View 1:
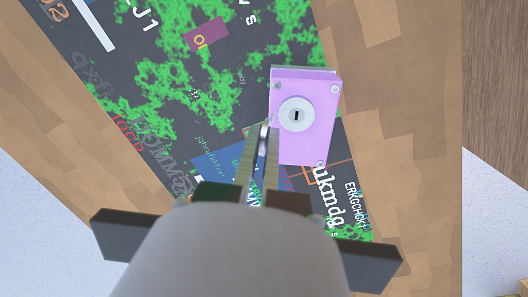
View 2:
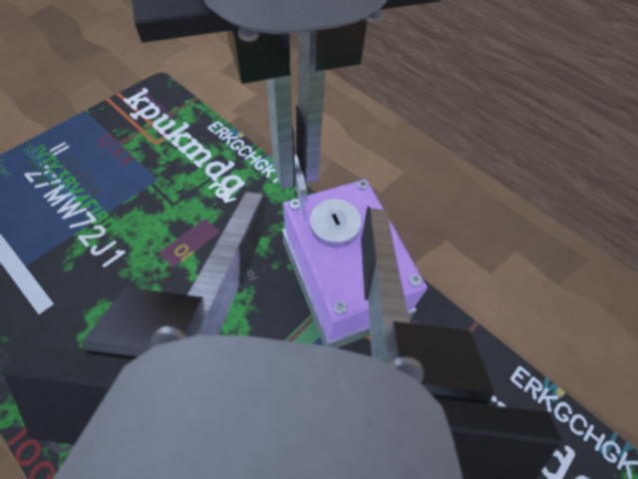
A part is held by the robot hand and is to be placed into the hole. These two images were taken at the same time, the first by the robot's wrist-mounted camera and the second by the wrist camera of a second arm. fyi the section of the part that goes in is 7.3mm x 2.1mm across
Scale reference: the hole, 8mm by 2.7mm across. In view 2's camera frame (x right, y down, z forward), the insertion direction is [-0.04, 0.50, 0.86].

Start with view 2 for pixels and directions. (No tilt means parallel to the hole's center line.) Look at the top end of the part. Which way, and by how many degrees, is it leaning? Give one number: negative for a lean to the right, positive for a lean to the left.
+5°
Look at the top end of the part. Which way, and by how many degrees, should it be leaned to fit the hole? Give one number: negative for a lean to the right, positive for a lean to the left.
-5°
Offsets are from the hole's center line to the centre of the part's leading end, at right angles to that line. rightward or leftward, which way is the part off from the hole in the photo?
leftward
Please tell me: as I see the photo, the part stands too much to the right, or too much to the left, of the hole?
Too much to the left
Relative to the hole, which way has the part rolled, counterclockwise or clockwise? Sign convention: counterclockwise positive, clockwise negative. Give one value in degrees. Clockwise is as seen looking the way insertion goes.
-4
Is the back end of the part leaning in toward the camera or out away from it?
toward
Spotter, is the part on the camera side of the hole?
Yes
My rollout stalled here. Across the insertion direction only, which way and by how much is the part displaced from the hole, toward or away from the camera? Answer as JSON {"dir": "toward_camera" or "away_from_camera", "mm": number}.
{"dir": "toward_camera", "mm": 5.5}
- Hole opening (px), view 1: [296, 115]
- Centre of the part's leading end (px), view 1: [273, 114]
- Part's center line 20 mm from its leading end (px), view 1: [269, 126]
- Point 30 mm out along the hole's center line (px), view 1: [299, 131]
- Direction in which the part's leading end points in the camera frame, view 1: [0.17, -0.51, 0.84]
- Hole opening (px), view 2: [335, 219]
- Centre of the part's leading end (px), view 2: [304, 216]
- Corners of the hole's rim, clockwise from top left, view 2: [331, 214], [335, 213], [340, 224], [336, 225]
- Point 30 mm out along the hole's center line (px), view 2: [340, 187]
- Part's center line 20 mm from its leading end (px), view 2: [300, 197]
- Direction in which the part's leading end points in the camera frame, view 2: [0.04, 0.44, 0.90]
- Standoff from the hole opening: 8.4 mm
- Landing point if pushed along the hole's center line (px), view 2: [303, 225]
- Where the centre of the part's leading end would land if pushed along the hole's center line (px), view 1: [273, 111]
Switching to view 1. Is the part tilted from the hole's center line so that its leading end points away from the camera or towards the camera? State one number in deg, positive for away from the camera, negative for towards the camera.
-1
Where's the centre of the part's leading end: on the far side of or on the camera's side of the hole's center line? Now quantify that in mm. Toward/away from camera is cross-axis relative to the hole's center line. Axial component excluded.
4.7 mm to the camera's side
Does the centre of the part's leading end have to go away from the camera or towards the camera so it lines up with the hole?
Away
